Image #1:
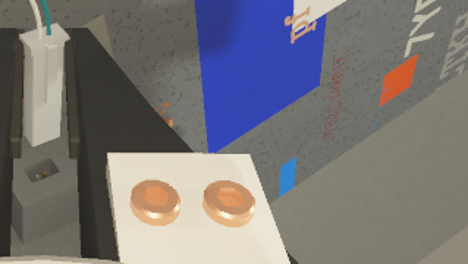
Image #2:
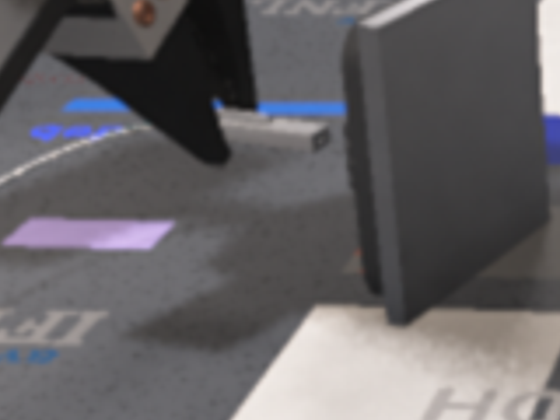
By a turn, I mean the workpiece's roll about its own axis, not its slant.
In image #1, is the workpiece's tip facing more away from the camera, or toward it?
away
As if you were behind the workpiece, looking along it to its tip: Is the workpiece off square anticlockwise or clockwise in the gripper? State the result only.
anticlockwise
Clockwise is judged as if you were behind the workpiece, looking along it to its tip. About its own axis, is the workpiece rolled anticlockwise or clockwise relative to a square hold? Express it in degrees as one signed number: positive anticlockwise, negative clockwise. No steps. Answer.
29
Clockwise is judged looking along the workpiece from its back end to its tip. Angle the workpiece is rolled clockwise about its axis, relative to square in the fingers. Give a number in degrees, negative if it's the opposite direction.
-29
